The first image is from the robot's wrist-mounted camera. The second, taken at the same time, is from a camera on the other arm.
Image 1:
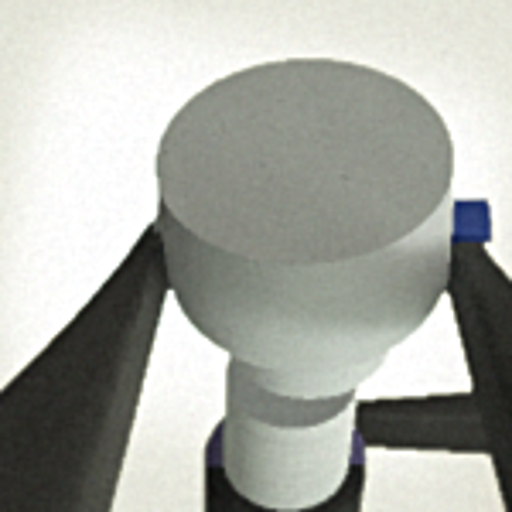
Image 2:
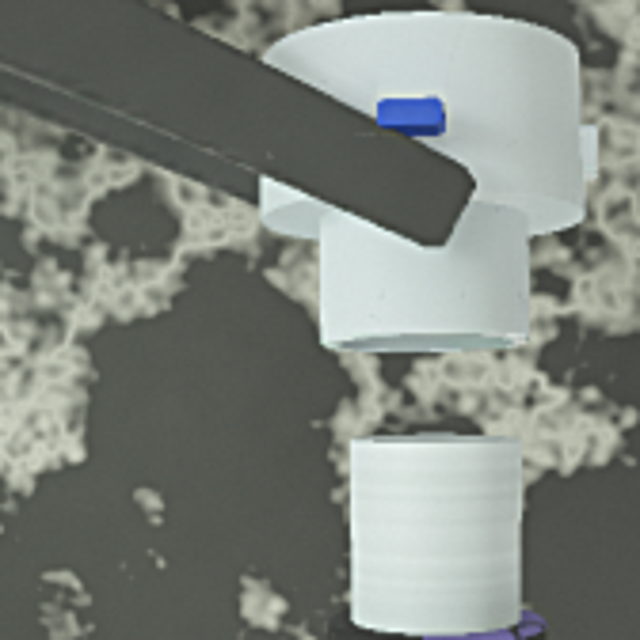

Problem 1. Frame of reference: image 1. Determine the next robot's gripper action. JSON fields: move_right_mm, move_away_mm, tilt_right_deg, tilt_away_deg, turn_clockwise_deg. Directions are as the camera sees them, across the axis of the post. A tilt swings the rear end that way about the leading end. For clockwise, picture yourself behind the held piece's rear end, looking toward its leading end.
{"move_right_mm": -2.4, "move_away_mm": 1.0, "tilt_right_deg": 5, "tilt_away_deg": 1, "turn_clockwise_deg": 0}
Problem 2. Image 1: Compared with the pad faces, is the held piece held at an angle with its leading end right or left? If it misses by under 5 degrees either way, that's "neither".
neither
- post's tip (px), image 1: (291, 374)
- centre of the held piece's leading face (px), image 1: (311, 331)
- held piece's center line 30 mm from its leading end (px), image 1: (305, 182)
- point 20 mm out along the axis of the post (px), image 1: (298, 285)
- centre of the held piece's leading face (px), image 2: (425, 343)
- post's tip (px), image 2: (436, 438)
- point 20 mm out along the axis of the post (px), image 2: (436, 274)
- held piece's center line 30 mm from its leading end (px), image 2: (421, 101)
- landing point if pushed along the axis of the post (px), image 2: (425, 439)
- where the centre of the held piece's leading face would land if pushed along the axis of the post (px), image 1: (306, 380)
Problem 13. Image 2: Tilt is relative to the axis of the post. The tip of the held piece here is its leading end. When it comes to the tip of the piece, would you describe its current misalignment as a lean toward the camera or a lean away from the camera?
Toward
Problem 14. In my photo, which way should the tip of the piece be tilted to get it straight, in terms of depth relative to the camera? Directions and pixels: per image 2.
Away from the camera
